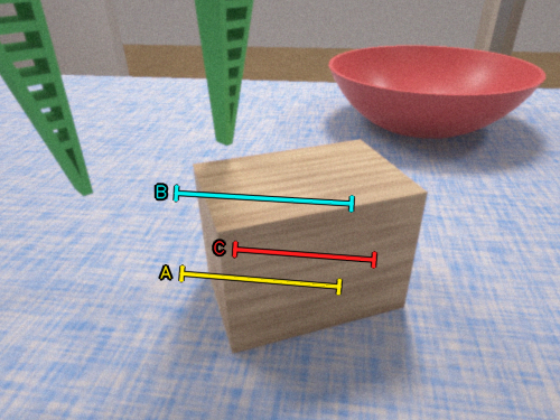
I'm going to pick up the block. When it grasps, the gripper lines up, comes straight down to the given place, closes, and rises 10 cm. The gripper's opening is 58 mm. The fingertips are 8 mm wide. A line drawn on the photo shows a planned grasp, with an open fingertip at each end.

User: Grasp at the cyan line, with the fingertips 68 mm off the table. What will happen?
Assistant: The fingers miss it, and close on air.
